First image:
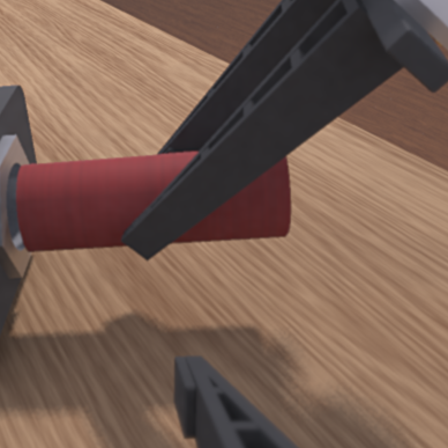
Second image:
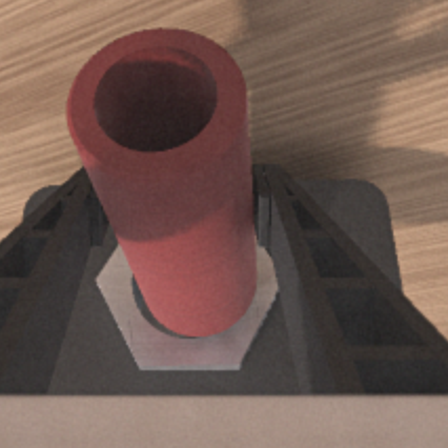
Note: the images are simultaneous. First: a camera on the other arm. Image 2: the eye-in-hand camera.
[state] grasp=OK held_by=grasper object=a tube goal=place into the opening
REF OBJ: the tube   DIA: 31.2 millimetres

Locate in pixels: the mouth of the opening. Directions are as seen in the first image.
x=19, y=206

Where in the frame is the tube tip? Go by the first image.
x=27, y=208

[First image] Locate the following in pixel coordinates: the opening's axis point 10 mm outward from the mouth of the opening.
x=46, y=205

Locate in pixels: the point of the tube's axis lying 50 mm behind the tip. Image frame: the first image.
x=168, y=199

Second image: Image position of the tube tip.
x=199, y=276

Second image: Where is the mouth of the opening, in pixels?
x=189, y=278

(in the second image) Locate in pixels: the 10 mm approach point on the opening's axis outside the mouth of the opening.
x=187, y=265

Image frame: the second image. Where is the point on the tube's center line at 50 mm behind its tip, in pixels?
x=179, y=196

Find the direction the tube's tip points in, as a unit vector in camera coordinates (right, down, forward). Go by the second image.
[0.09, 0.60, 0.80]

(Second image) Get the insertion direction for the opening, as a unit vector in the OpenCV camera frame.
[0.04, 0.60, 0.80]

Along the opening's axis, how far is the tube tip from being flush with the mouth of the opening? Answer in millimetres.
3.7 mm

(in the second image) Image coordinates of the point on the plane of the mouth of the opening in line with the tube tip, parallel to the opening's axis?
x=199, y=281

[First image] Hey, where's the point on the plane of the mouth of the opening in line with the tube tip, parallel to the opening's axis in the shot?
x=17, y=208

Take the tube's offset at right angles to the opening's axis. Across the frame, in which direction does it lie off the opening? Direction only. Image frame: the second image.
right

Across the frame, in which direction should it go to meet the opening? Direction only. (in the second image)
left

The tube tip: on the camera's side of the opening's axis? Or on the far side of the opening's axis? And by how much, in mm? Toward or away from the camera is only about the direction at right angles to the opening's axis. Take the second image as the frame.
camera's side, 1.1 mm

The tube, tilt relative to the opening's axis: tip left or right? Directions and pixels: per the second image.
right

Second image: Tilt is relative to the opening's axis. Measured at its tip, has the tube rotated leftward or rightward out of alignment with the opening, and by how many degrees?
Rightward, 3°

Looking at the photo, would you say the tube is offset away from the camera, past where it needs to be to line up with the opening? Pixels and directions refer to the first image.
No

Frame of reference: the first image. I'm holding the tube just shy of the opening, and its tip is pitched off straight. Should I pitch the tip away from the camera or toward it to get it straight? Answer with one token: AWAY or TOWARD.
AWAY

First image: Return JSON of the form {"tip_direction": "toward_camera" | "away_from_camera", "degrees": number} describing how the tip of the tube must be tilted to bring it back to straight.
{"tip_direction": "away_from_camera", "degrees": 2}
